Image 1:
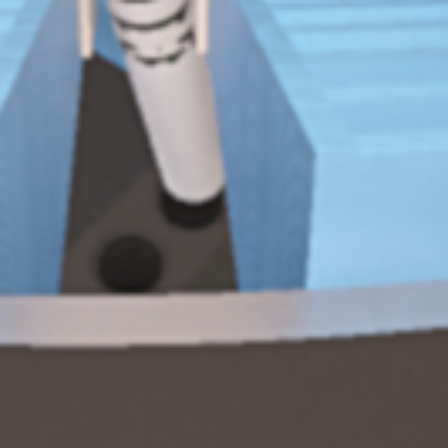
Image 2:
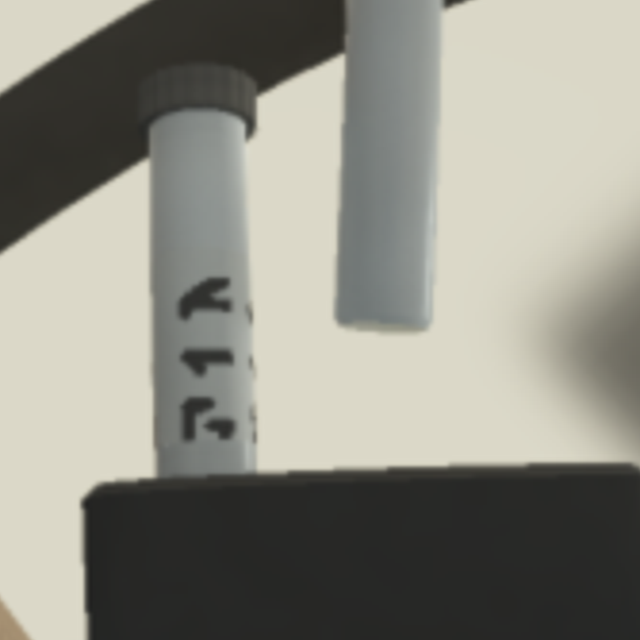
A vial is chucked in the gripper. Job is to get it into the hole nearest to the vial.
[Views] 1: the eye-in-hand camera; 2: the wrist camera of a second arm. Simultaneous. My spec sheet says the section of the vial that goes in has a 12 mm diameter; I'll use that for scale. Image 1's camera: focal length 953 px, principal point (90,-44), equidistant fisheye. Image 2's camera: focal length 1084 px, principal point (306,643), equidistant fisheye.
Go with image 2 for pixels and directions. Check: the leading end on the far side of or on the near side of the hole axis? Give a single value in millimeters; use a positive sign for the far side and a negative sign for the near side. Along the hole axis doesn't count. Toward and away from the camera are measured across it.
2
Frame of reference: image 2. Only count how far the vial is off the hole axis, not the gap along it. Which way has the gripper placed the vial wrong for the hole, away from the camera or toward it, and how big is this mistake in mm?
Away from the camera, 2 mm.
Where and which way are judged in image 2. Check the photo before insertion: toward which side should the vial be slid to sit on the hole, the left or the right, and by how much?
The left, 3 mm
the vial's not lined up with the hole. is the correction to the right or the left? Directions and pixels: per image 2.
to the left
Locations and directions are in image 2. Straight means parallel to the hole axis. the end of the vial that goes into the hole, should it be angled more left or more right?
right
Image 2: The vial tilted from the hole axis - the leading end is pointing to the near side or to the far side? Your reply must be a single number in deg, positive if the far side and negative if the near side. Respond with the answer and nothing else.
8
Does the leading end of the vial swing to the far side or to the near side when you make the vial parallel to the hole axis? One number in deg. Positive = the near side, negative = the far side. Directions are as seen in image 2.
8
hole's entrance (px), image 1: (191,197)
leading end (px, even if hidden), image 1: (196,173)
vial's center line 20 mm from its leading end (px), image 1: (182,120)
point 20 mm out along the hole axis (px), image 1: (196,154)
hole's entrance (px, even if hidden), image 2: (368,479)
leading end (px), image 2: (382,328)
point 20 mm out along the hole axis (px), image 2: (360,314)
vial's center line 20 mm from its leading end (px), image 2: (389,169)
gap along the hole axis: 19 mm
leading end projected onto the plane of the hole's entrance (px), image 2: (390,481)
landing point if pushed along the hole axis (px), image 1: (191,213)
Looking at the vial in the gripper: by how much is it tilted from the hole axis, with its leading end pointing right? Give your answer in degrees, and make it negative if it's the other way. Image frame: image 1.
10
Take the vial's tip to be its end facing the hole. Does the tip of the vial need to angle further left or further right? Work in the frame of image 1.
Further left
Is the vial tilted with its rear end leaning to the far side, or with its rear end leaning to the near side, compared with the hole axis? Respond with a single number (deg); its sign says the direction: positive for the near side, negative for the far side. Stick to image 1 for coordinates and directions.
-1
